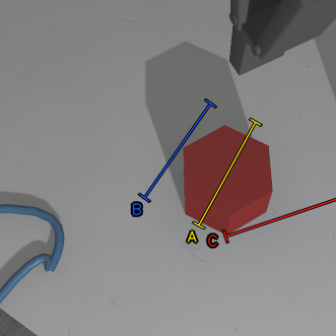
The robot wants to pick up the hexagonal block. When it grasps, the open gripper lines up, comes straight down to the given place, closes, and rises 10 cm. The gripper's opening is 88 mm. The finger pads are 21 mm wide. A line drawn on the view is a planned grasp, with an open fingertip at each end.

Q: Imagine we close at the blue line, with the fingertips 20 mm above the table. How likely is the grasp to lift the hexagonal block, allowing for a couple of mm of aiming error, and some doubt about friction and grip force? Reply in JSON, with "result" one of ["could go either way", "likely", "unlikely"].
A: {"result": "unlikely"}
